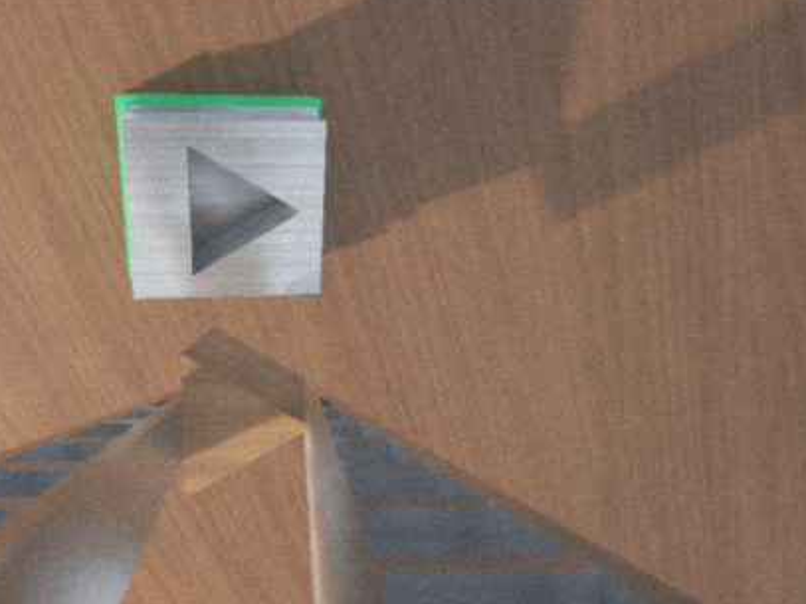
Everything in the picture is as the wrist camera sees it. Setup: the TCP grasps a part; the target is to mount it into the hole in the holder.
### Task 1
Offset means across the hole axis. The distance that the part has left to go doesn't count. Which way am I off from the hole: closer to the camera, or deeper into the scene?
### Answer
Deeper into the scene.

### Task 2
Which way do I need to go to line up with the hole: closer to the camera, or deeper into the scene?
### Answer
Closer to the camera.
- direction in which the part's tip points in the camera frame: [0.00, -0.14, 0.99]

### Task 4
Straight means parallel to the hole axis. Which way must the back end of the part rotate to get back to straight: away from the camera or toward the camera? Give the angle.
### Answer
Away from the camera, 16.3°

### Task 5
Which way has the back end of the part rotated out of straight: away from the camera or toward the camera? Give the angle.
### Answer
Toward the camera, 16.3°

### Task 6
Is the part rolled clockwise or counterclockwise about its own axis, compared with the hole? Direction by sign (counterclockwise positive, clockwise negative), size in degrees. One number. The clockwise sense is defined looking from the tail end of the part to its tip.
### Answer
0.0
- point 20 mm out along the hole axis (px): (231, 228)
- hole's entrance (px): (227, 212)
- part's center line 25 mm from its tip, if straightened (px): (252, 421)
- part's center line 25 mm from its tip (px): (237, 396)
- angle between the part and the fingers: 0.0°
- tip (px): (244, 377)
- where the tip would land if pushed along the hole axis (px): (240, 355)

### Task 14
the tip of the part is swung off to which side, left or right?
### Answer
right

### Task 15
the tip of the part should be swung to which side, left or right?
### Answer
left
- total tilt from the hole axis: 17.1°
